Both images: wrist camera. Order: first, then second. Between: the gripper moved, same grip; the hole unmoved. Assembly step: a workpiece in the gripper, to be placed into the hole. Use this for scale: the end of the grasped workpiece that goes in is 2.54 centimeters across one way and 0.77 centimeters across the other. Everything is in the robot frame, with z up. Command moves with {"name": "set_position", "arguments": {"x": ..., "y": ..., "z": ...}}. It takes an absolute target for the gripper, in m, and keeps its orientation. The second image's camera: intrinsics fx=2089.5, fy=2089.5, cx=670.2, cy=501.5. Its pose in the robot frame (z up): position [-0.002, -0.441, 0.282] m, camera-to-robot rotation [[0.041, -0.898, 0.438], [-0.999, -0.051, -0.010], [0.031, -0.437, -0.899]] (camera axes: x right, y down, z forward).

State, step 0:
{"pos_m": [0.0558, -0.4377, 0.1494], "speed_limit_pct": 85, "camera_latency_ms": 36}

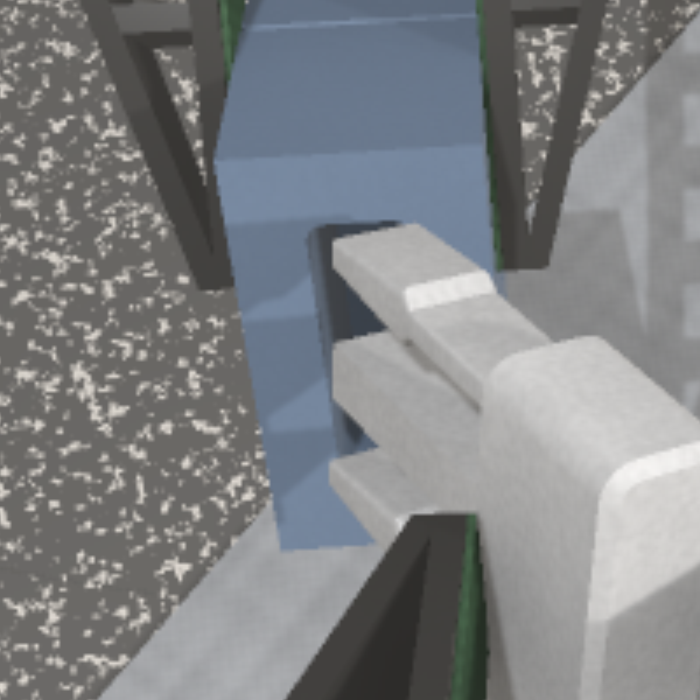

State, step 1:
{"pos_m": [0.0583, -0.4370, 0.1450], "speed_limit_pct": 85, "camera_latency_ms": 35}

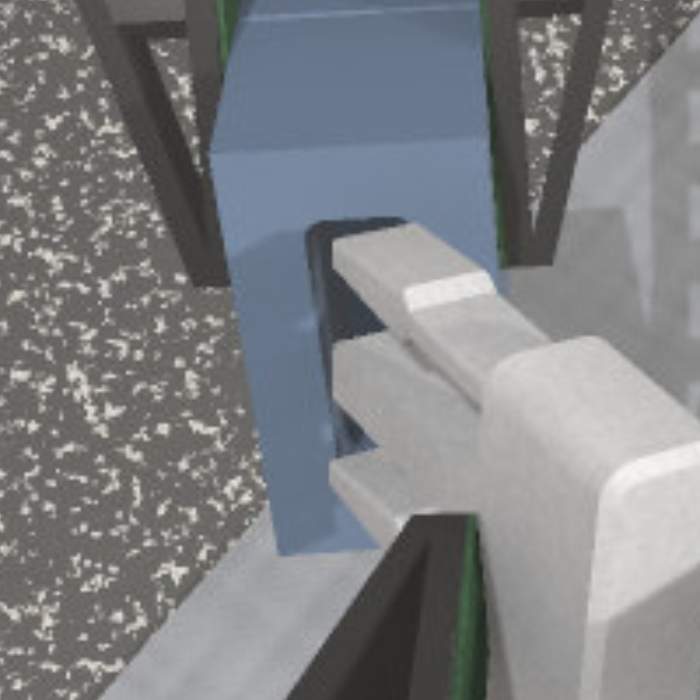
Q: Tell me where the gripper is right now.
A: [0.0583, -0.4370, 0.1450]
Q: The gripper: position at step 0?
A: [0.0558, -0.4377, 0.1494]
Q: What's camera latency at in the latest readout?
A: 35 ms
